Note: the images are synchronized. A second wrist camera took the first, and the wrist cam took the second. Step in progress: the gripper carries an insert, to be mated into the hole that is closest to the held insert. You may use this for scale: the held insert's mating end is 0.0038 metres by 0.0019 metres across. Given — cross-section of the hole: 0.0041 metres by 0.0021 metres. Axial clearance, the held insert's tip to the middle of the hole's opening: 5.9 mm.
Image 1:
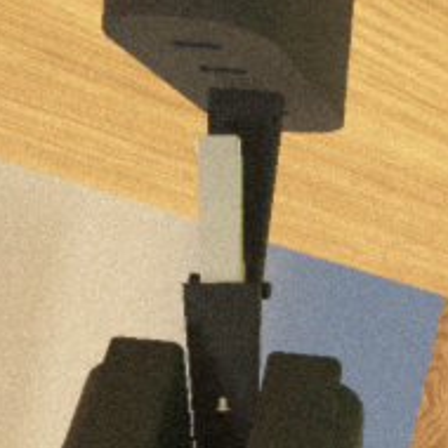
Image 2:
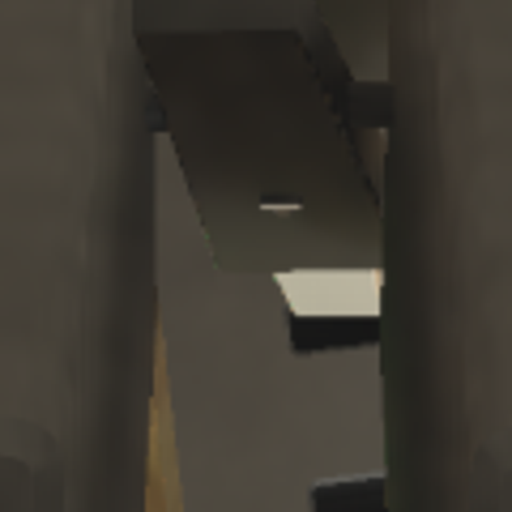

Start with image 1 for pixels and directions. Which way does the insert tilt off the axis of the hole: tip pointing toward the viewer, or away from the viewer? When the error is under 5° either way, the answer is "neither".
neither
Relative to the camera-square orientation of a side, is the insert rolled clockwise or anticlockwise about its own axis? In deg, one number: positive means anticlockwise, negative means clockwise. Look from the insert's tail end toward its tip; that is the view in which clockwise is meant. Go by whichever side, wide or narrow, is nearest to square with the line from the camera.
9
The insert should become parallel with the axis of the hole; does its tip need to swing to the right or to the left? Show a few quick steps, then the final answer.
Tip at (219, 137)
20 mm back along its center line: (224, 356)
If it were straight, that would be at (203, 355)
The difference has a component of 20.9 px to the right
At about 10.75 px/mm, that's 20.9 / 10.75 = 1.9 mm
Its tail end leans asin(1.9 / 20) = 5° that way, so its tip points to the left
=> right
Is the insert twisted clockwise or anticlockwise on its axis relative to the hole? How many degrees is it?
8° clockwise
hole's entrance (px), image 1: (224, 71)
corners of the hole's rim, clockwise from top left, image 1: (199, 66), (242, 69), (248, 75), (206, 73)
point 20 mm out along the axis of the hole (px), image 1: (208, 292)
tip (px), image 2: (340, 294)
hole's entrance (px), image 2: (336, 321)
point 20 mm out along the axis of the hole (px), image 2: (349, 217)
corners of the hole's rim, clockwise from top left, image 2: (286, 303), (379, 291), (387, 340), (292, 352)
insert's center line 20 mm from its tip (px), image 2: (296, 188)
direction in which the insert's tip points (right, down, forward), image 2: [0.12, 0.37, 0.92]
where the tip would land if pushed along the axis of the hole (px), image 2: (337, 321)
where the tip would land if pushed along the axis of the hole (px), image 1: (223, 71)
